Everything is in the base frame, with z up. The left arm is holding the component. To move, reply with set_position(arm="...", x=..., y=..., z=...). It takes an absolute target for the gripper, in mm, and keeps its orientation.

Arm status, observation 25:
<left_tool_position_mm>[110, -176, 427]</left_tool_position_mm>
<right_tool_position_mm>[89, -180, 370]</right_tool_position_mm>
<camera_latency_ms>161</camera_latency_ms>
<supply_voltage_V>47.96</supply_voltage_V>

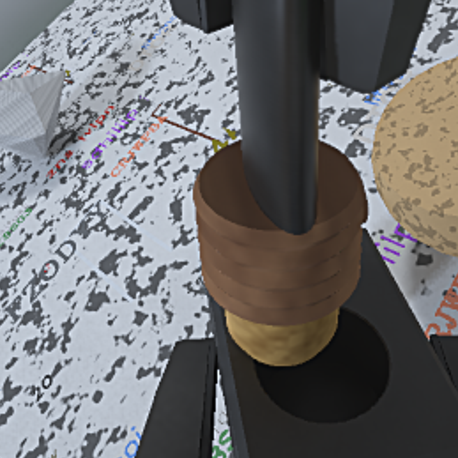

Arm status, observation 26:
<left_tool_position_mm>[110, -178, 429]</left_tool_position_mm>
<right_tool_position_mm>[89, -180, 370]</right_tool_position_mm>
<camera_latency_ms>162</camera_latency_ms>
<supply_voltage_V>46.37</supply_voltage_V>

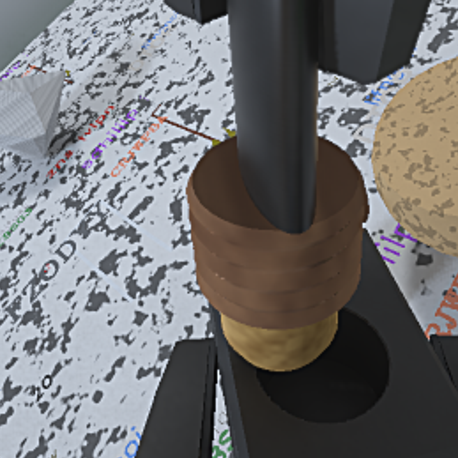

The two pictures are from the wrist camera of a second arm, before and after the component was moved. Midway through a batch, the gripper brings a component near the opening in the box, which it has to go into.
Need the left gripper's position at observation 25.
[110, -176, 427]
